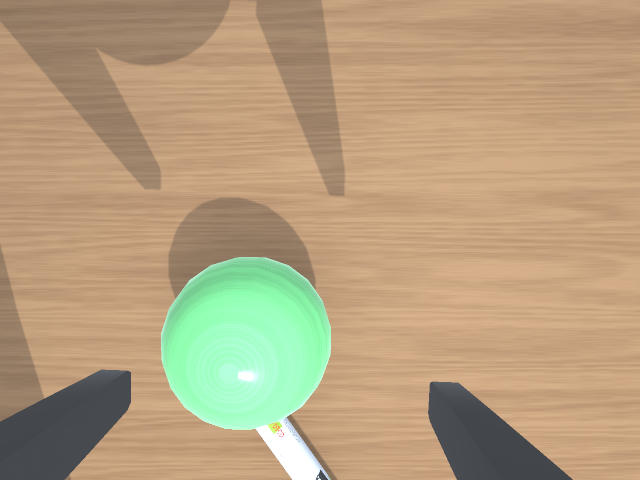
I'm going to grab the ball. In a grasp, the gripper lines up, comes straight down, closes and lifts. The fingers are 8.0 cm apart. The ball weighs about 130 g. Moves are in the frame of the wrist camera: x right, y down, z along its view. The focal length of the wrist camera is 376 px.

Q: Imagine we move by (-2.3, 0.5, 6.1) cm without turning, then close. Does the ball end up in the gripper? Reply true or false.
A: true

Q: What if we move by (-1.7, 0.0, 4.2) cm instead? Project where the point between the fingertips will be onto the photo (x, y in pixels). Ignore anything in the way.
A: (246, 347)

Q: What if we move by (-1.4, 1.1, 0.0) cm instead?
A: (227, 432)

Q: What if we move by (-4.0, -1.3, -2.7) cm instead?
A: (62, 383)
